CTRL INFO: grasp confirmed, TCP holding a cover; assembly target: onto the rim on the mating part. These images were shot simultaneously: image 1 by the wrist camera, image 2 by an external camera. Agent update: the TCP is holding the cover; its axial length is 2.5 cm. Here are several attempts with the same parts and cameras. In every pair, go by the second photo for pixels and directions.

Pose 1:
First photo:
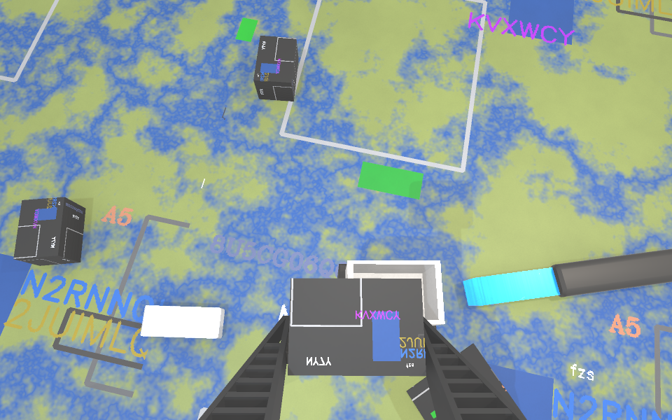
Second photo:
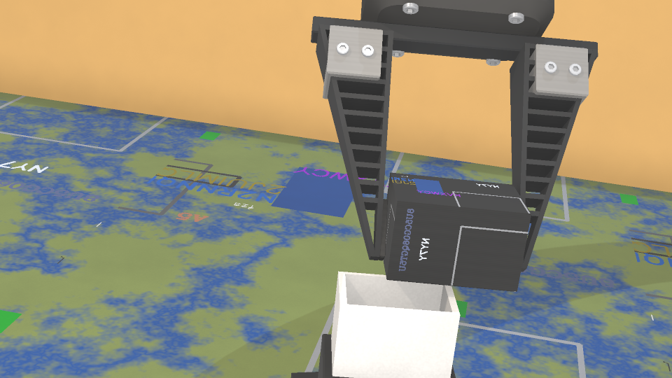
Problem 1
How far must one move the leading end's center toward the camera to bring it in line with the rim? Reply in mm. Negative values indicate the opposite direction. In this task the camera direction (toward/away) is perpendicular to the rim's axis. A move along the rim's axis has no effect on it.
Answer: 15
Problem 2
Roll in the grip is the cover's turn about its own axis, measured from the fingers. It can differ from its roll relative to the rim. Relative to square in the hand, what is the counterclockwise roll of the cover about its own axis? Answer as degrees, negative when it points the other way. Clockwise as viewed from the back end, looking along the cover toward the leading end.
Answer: 0
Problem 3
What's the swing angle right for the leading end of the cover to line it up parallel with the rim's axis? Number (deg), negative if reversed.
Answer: 1
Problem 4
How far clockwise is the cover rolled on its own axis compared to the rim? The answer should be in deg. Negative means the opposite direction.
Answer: 0
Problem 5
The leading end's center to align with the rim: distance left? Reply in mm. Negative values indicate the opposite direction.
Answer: 14
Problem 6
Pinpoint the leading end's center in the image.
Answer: (445, 268)
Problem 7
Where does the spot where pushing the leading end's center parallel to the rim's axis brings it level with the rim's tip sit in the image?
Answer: (444, 278)
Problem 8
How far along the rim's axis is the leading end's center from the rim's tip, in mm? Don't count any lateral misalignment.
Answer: 4 mm

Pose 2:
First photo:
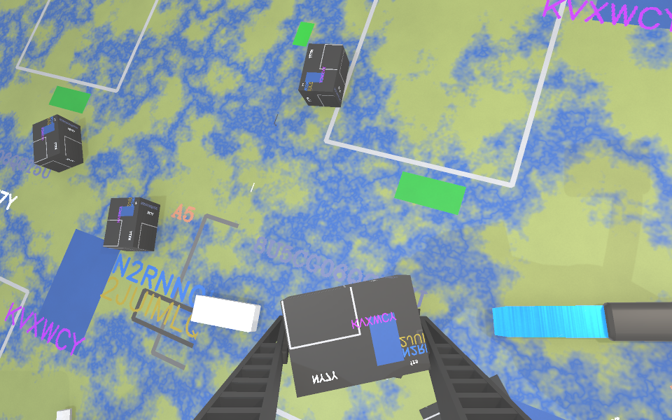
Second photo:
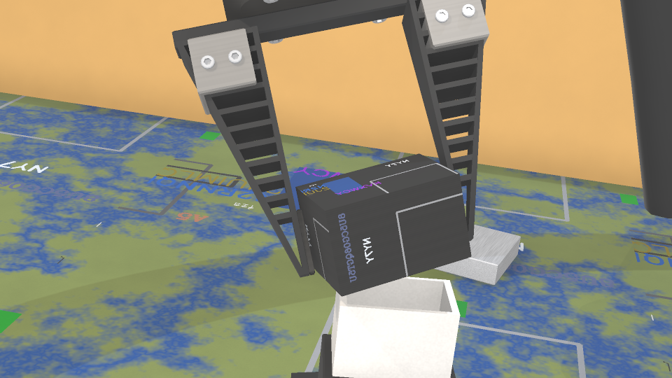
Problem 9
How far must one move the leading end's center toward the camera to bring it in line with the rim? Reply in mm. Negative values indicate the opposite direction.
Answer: -7
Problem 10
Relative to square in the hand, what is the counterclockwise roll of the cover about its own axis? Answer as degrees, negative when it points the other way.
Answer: 11
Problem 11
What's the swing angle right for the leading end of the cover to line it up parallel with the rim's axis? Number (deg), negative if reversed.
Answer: -16
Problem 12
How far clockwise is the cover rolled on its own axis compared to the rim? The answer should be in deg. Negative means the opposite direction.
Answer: -18
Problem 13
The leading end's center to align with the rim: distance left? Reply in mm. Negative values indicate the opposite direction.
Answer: -3
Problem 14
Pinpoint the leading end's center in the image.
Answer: (389, 262)
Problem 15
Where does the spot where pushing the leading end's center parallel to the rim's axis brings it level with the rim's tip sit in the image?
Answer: (384, 301)
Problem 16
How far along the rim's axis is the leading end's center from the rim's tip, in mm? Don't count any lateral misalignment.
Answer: 13 mm

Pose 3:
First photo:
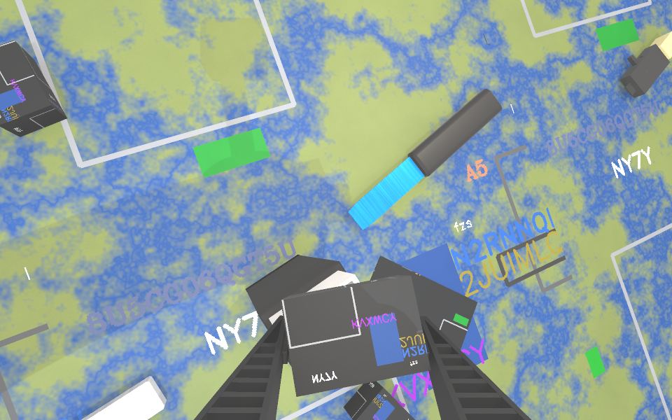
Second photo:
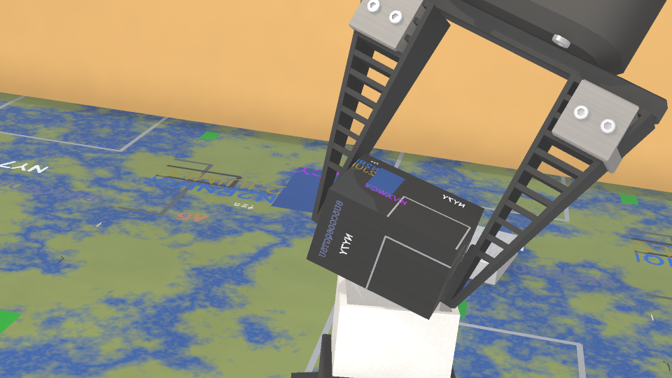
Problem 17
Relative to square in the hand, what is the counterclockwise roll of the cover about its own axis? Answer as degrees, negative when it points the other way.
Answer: 11
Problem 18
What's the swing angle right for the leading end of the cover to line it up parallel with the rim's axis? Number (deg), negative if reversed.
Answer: 11
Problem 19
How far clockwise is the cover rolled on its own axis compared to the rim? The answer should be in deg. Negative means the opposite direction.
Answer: 23
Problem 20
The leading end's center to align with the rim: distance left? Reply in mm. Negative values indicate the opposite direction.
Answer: -5
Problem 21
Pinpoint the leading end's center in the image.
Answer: (383, 267)
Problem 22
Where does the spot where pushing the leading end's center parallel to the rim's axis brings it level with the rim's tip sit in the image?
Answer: (380, 290)
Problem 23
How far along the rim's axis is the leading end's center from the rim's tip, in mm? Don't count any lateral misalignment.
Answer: 8 mm

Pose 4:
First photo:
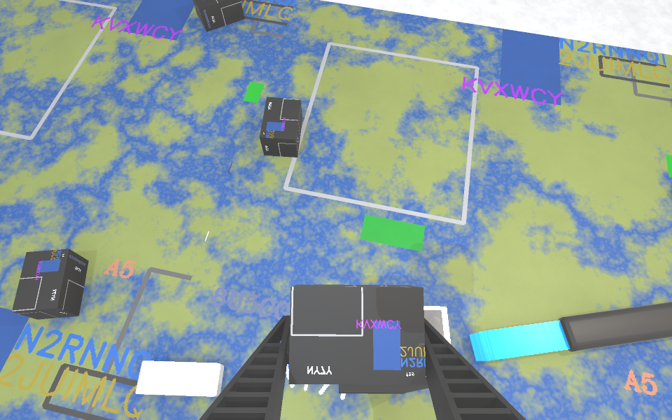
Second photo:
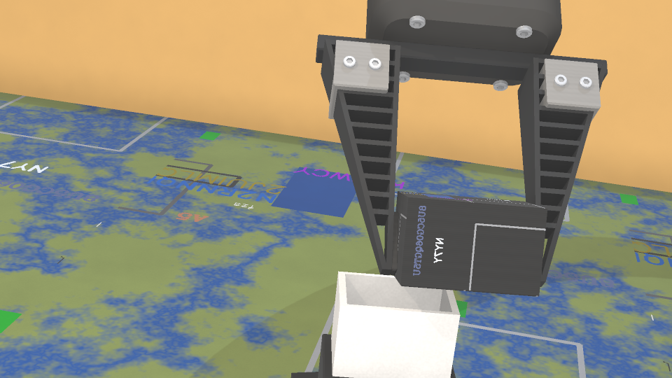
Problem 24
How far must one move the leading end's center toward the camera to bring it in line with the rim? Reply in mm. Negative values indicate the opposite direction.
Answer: -1
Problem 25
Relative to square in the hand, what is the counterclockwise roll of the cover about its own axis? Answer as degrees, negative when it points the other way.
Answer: 0
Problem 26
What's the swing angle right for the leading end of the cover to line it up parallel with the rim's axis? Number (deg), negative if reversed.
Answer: -3
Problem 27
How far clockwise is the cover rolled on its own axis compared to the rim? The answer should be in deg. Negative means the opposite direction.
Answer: 0
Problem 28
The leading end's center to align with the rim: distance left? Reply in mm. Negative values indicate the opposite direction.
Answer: 18
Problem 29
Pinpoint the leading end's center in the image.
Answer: (461, 283)
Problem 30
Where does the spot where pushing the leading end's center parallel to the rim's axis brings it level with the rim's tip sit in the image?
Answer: (458, 302)
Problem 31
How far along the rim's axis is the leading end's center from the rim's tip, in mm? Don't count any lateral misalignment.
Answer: 6 mm
